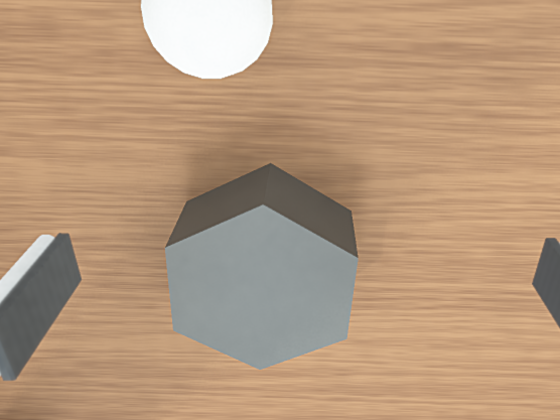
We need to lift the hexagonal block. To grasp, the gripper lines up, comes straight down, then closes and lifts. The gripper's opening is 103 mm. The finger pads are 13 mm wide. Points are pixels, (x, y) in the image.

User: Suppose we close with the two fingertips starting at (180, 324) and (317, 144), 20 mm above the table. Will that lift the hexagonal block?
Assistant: Yes.
